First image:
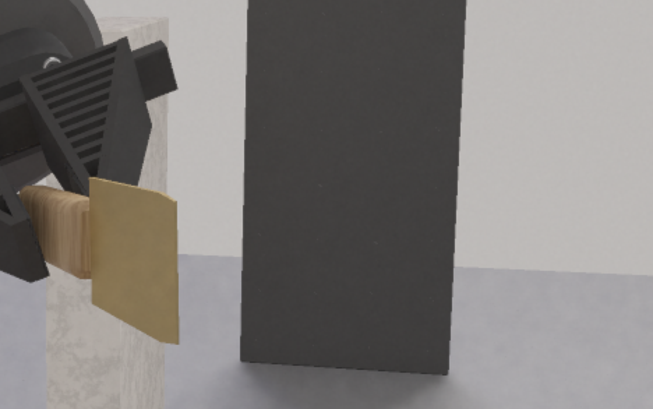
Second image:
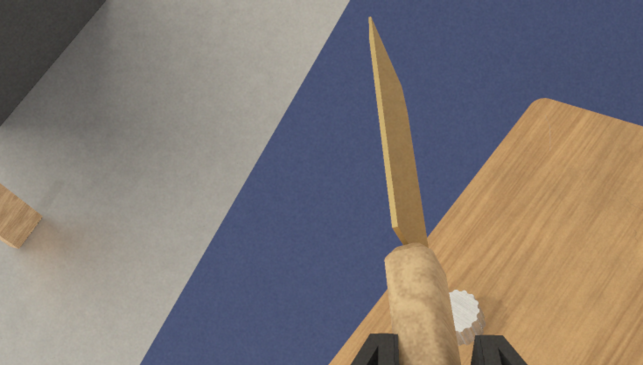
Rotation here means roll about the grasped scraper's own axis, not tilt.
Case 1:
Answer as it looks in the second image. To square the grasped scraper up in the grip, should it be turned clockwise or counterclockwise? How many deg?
clockwise, 19 degrees
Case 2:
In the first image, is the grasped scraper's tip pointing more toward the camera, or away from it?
toward
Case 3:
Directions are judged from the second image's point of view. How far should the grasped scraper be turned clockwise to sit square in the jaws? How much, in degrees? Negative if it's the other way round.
19
